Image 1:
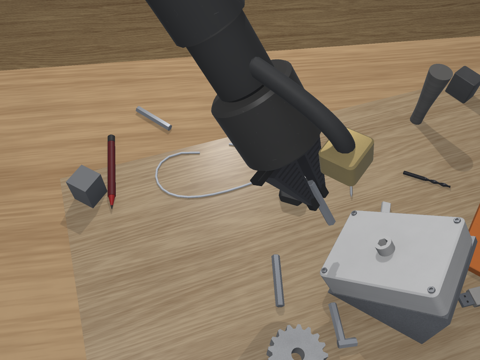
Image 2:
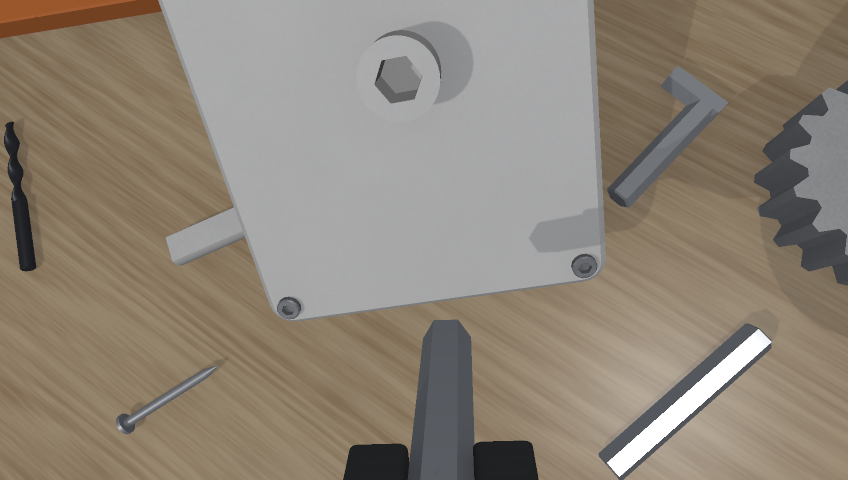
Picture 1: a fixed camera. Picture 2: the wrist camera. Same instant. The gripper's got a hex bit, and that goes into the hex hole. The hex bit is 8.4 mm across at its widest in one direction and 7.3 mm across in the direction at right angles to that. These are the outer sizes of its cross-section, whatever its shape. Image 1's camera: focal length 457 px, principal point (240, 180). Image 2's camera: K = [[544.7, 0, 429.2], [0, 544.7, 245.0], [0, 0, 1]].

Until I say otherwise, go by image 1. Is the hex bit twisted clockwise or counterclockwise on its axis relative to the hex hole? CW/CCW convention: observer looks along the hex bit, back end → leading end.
Clockwise

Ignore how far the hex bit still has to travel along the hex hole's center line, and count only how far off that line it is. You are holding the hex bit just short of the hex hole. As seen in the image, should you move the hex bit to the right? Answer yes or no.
Yes

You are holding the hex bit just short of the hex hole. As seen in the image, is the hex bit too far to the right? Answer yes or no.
No

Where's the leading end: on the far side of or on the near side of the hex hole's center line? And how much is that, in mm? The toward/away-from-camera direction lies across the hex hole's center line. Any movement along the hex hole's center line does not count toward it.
Far side, 27.1 mm

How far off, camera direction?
27.1 mm too far from the camera.

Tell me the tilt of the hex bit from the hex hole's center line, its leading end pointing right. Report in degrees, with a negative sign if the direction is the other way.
-2.1

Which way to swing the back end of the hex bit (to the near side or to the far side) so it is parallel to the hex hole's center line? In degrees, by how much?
Far side, 1.3°

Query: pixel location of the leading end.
(331, 222)

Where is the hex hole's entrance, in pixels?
(382, 242)

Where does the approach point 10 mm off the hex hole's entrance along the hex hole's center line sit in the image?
(378, 234)

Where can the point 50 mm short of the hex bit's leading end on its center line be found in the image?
(310, 183)

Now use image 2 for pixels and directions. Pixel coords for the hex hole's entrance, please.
(398, 80)

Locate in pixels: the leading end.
(447, 336)

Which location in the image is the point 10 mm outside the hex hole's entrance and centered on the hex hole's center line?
(393, 90)

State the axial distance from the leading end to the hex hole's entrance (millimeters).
24.0 mm

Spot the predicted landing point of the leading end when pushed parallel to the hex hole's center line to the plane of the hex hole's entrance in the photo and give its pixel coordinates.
(447, 270)

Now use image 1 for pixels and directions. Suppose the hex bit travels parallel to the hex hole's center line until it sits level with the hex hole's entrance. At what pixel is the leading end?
(341, 239)
